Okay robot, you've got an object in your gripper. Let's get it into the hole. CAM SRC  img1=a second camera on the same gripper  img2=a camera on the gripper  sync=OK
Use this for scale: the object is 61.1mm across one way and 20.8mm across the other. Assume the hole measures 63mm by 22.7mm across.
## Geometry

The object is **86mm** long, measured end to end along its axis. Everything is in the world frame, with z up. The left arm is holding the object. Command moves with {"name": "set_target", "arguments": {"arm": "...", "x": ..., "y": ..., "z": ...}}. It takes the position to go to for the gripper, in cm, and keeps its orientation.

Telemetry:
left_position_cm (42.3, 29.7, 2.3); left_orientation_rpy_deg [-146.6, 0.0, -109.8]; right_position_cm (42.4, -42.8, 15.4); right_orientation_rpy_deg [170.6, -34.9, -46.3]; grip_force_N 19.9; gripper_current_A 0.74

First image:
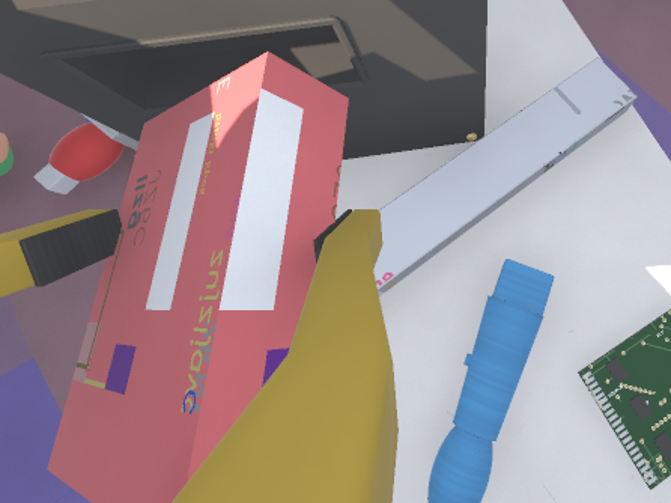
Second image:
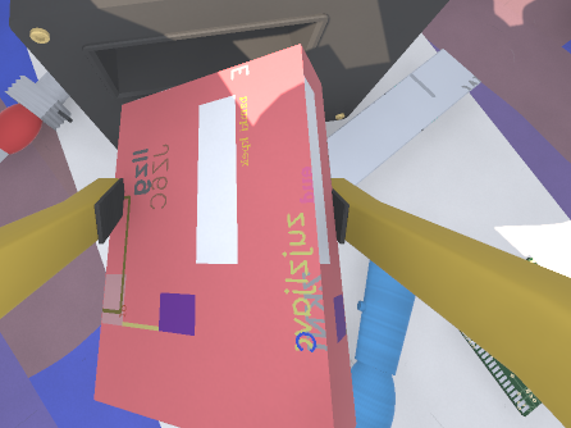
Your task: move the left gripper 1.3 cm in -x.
{"name": "set_target", "arguments": {"arm": "left", "x": 41.0, "y": 29.7, "z": 2.3}}
